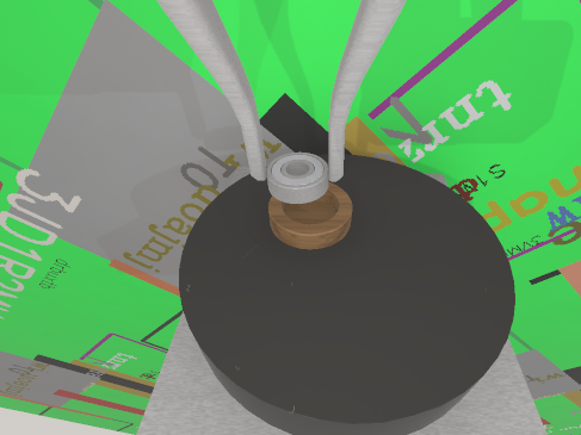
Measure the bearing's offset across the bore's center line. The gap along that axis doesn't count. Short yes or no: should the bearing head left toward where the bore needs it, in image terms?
No

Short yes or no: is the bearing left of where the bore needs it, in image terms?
Yes

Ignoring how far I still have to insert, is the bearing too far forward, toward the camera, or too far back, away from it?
It's too far forward.
